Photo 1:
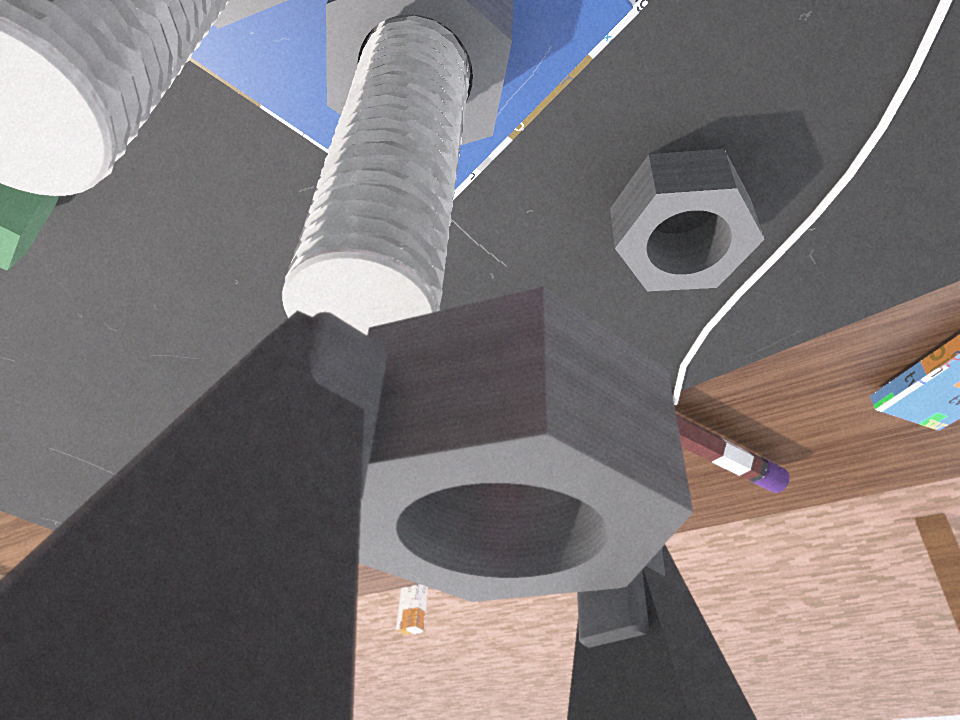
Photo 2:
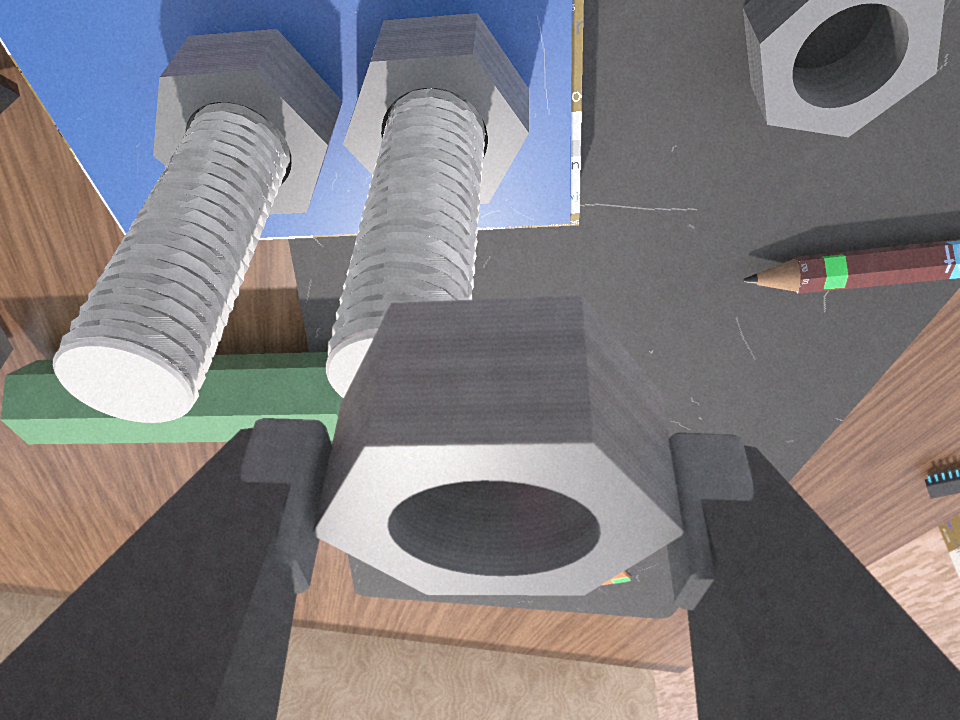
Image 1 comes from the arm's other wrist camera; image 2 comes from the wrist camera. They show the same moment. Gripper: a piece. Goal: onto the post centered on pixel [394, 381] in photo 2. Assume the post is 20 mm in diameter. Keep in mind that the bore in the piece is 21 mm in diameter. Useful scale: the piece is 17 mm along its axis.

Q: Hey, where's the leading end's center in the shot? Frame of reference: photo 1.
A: (504, 399)

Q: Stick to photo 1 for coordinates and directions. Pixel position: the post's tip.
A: (359, 314)

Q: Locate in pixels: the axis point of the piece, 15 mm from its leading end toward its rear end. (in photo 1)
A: (502, 517)

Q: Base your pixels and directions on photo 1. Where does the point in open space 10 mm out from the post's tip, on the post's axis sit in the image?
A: (345, 377)

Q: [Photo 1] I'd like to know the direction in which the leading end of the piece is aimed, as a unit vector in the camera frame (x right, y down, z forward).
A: [0.04, -0.77, 0.64]

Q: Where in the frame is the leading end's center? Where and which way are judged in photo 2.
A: (497, 396)

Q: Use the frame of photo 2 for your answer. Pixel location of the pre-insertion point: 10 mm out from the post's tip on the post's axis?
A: (384, 442)

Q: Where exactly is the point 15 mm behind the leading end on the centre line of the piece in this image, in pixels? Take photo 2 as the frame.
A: (494, 515)

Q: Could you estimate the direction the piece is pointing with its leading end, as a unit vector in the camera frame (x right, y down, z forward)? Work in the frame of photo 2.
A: [0.04, -0.77, 0.64]

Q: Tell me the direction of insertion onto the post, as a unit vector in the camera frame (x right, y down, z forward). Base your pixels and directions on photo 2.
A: [0.05, -0.77, 0.63]

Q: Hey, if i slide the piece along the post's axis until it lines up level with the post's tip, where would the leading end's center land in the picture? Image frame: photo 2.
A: (500, 329)

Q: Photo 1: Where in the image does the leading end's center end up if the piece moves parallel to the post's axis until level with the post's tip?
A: (507, 332)

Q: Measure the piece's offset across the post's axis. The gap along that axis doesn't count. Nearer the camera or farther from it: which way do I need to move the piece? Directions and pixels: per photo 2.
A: Farther from it.

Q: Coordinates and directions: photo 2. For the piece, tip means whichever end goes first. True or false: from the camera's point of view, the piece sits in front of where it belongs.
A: True

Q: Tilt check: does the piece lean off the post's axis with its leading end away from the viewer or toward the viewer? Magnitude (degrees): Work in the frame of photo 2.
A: 0°
